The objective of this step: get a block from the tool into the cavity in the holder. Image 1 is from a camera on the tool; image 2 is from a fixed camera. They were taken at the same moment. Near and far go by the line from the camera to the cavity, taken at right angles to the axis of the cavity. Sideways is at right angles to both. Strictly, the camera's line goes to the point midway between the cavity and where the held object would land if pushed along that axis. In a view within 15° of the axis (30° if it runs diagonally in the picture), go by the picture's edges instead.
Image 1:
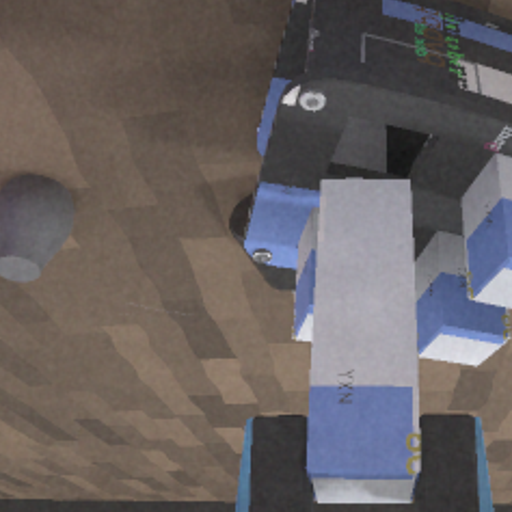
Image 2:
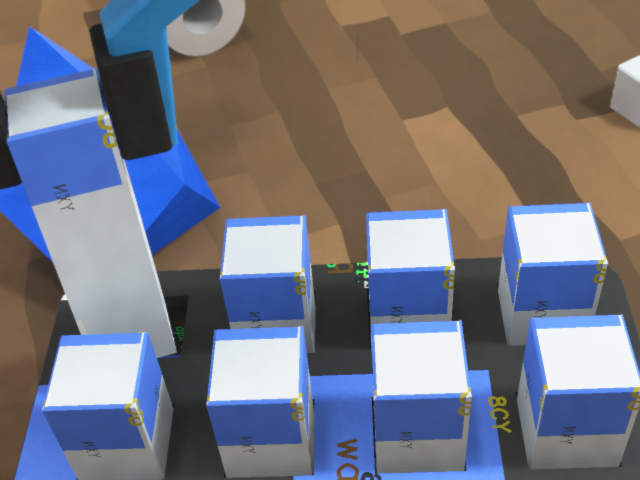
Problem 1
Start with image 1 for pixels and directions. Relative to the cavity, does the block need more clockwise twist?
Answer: Yes.
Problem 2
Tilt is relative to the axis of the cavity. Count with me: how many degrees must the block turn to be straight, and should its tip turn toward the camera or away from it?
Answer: 5 degrees, toward the camera.
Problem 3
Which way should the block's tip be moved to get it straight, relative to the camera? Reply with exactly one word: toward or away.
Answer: toward
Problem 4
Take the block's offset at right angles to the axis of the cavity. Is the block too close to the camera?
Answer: No.
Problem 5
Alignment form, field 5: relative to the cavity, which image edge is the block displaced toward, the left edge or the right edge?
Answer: Left edge
